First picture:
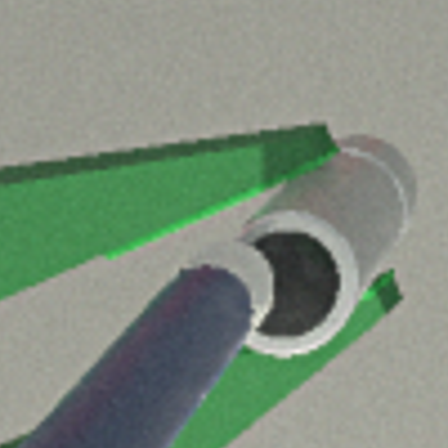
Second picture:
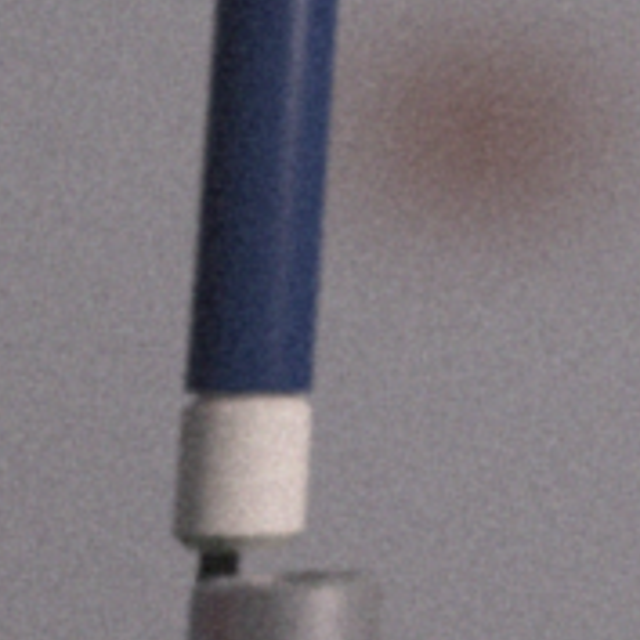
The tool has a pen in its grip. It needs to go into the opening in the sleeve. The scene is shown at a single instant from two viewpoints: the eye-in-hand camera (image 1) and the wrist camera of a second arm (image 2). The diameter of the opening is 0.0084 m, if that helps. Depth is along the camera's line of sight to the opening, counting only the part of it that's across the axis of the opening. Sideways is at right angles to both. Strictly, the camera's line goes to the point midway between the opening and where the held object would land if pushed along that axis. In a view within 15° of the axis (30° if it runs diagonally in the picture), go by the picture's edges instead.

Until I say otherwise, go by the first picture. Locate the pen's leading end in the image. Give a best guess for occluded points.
[228, 285]
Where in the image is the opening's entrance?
[285, 284]
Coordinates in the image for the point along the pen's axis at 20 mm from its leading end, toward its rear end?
[172, 354]
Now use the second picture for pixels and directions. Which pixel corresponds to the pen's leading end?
[237, 549]
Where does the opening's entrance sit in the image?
[288, 577]
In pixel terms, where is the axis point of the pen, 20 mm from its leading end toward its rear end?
[261, 214]
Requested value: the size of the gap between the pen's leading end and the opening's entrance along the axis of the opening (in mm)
2.0
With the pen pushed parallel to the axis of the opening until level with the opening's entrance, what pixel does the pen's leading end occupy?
[235, 583]
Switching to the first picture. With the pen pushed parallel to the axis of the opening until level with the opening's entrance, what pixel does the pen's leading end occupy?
[233, 279]
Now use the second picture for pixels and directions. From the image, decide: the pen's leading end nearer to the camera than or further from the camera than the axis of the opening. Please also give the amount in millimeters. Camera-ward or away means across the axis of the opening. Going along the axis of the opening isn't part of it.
2.7 mm nearer
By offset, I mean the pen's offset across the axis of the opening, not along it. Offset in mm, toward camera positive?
2.7 mm
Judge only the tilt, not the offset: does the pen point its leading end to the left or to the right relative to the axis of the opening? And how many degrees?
1° left
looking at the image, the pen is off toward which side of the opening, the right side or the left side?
the left side
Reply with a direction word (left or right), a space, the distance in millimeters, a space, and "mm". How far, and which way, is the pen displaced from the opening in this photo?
left 3.0 mm
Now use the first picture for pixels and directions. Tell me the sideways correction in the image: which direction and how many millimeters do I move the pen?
Right, 4.0 mm
